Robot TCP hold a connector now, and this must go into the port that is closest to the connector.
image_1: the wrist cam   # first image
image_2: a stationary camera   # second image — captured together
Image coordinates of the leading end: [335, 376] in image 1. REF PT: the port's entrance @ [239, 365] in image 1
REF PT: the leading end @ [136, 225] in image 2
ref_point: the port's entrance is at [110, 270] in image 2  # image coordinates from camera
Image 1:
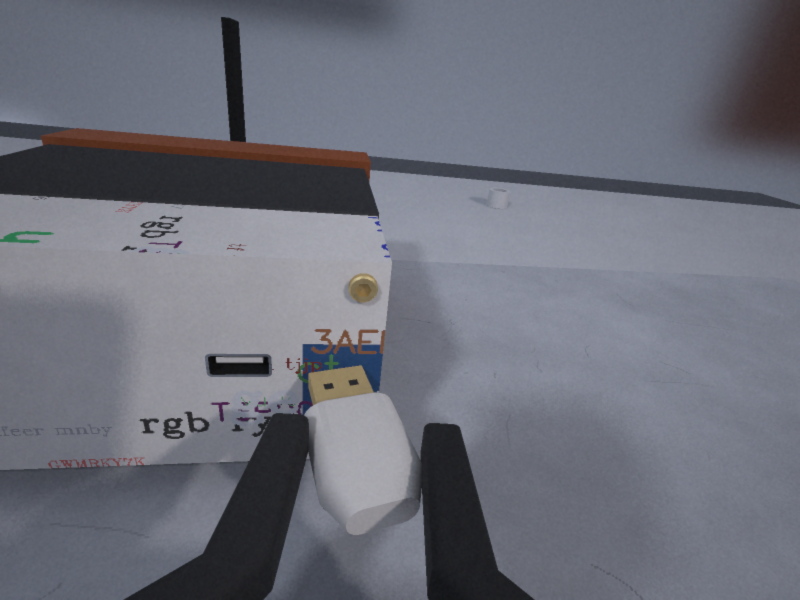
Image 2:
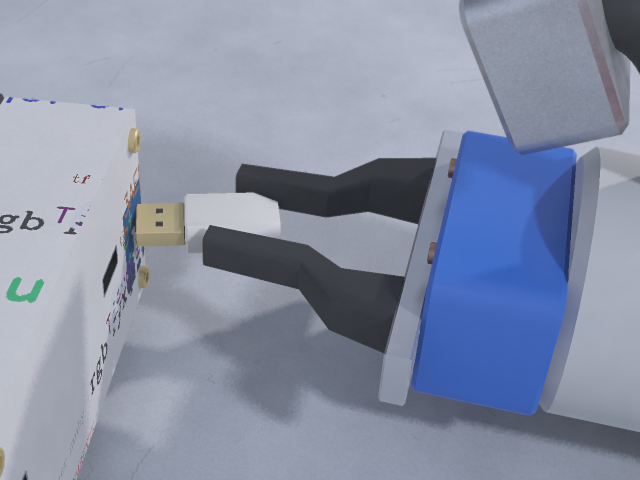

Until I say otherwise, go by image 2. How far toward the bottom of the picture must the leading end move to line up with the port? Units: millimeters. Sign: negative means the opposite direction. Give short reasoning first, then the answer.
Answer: Leading end at [136, 225], port at [110, 270]
Gap along the axis ≈ 1.3 mm
Pushed straight in, it lands at [131, 224]
Its miss has a component of 47.9 px toward the top of the picture
Scale that way ≈ 4.13 px/mm
Offset = 47.9 / 4.13 = 11.6 mm
Answer: 11.6

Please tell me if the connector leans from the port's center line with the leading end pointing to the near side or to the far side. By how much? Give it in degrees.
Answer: Near side, 9°

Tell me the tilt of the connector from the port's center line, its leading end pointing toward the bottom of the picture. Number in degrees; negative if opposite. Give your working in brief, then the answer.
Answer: Leading end at [136, 225]
30 mm back along its center line: [256, 221]
If it were straight, that would be at [255, 236]
The difference has a component of 15.9 px toward the top of the picture
At about 3.96 px/mm, that's 15.9 / 3.96 = 4.0 mm
Its back end leans asin(4.0 / 30) = 8° that way, so its leading end points toward the bottom of the picture
Answer: 8

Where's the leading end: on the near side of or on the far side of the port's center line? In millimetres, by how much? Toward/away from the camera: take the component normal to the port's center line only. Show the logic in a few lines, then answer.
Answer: Image 2: leading end at [136, 225], port at [110, 270]
Image 1: leading end at [335, 376], port at [239, 365]
Let g be the gap along the axis, d the offset away from image 2's camera, and s the offset downward in image 2
s ≈ -11.6 mm
In image 2 it looks 5.2 mm out along the axis: 0.97 g + 0.23 d + 0.01 s = 5.2
In image 1 it looks 20.3 mm across the axis (right is positive): 0.93 d - 0.38 s = 20.3
Solving: g = 1.4 mm, d = 17.1 mm
Answer: Far side, 17.1 mm
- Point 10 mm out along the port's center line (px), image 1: [229, 396]
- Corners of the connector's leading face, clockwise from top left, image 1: [308, 372], [361, 364], [361, 380], [308, 388]
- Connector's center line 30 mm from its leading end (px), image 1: [373, 486]
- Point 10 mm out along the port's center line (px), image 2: [152, 274]
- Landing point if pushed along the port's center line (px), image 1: [335, 372]

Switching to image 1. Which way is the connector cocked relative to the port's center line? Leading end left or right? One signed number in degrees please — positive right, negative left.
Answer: -12

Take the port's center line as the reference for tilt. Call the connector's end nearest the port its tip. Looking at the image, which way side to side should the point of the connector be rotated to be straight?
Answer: Right
